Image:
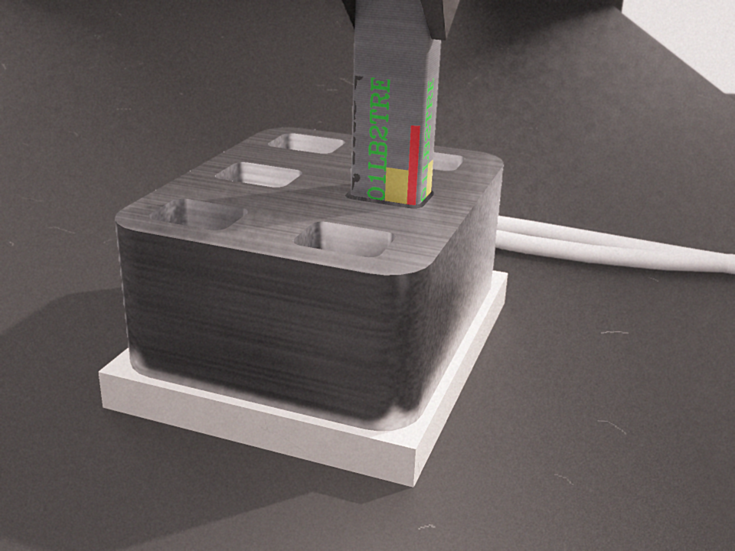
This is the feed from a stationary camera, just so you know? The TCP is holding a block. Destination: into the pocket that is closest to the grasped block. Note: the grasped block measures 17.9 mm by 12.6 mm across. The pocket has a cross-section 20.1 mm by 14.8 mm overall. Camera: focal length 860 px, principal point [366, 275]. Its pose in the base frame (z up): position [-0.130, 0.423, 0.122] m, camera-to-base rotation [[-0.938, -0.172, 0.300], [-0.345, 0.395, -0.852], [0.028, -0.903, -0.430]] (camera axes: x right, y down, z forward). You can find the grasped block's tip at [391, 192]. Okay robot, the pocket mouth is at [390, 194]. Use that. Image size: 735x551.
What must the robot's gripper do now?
It's lined up and straight, so push it straight in.
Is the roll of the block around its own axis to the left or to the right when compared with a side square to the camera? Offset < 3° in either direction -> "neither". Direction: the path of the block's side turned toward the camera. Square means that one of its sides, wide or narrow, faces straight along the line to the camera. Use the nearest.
Left
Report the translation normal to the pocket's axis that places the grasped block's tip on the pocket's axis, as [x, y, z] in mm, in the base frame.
[0.0, 0.6, 0.0]
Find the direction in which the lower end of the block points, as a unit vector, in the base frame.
[0.00, 0.00, -1.00]
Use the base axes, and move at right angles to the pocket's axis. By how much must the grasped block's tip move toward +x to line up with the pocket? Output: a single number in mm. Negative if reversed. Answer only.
0.0
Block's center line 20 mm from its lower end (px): [394, 113]
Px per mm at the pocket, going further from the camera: 1.4
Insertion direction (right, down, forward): [-0.03, 0.90, 0.43]
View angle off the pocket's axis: 70°
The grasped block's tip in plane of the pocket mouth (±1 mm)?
Yes
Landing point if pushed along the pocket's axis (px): [391, 193]
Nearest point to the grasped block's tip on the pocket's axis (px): [390, 193]
